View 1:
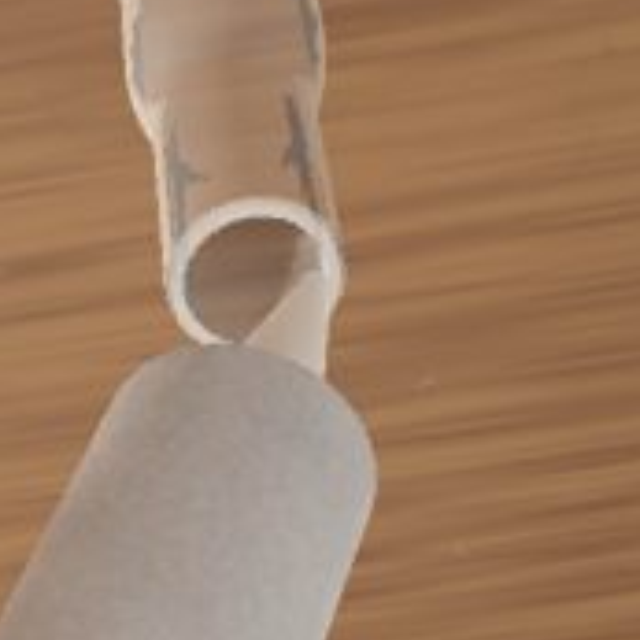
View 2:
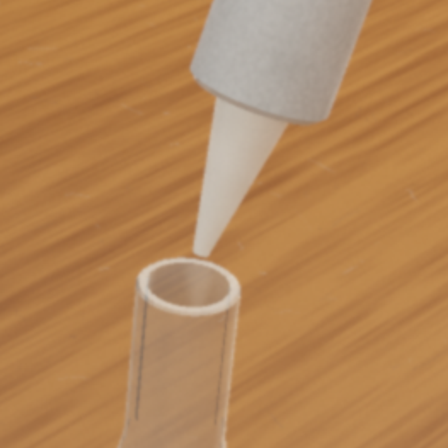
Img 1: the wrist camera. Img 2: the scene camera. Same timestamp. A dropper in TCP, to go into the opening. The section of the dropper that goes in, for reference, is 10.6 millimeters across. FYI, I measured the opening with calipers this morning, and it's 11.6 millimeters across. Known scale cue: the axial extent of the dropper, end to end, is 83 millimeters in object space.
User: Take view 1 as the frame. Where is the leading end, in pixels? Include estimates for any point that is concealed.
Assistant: [316, 283]
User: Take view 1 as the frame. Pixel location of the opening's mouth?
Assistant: [255, 282]
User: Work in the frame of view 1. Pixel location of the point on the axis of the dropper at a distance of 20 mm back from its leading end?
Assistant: [250, 436]
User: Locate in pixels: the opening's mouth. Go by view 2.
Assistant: [188, 284]
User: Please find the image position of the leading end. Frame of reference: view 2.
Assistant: [200, 253]
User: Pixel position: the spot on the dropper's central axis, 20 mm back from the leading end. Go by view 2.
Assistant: [250, 115]
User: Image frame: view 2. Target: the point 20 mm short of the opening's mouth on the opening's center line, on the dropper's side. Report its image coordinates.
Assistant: [200, 157]
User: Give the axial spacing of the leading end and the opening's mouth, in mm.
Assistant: 9.1
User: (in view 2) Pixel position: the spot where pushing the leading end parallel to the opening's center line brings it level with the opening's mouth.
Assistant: [194, 310]
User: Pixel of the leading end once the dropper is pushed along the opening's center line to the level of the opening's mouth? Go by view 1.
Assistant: [305, 218]
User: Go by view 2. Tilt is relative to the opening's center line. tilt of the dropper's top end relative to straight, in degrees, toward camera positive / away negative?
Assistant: -12.9°
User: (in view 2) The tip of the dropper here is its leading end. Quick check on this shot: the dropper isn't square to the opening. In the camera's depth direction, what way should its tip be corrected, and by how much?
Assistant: Away from the camera, 12.9°
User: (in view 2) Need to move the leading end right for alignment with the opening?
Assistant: No
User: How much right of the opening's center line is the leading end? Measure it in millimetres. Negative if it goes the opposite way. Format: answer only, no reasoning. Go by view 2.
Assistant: +1.2
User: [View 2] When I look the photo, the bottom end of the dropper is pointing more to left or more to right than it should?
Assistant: left
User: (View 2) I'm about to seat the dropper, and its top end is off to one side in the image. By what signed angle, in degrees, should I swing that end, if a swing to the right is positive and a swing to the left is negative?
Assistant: -13.7°
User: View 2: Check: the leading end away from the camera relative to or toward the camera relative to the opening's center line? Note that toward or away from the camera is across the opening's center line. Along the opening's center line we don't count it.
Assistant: Toward
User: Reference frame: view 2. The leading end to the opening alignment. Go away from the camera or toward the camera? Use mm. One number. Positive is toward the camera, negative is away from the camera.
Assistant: -6.4
